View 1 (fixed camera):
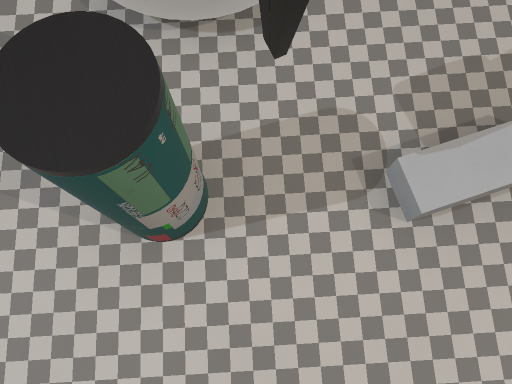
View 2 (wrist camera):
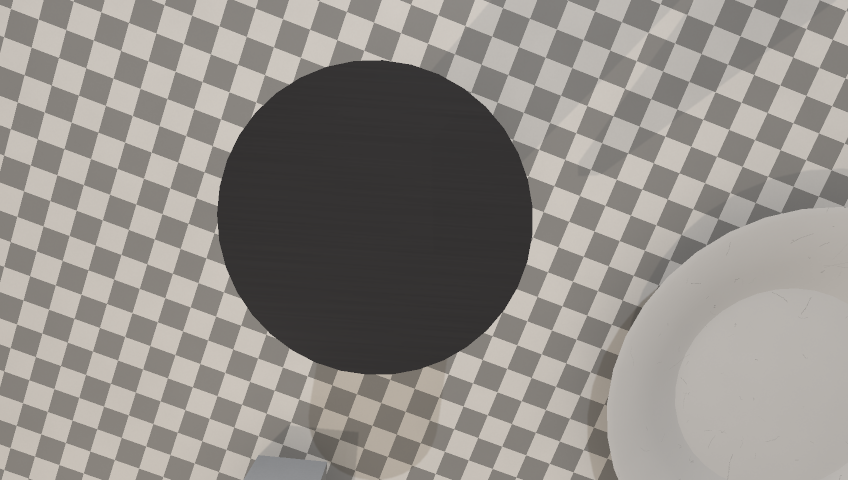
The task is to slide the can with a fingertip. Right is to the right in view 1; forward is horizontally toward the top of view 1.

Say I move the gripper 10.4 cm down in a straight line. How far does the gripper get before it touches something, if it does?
About 8.4 cm
